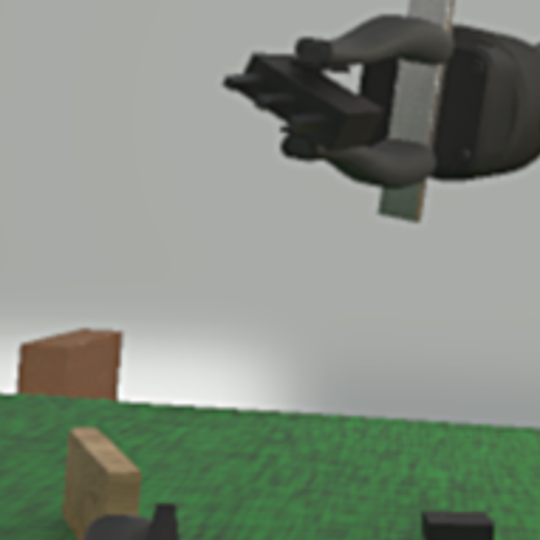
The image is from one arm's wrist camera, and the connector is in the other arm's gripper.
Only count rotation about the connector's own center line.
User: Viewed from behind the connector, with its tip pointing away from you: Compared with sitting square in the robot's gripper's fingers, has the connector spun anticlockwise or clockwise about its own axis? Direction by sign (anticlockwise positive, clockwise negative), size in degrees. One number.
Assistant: 20
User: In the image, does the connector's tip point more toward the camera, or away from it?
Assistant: toward
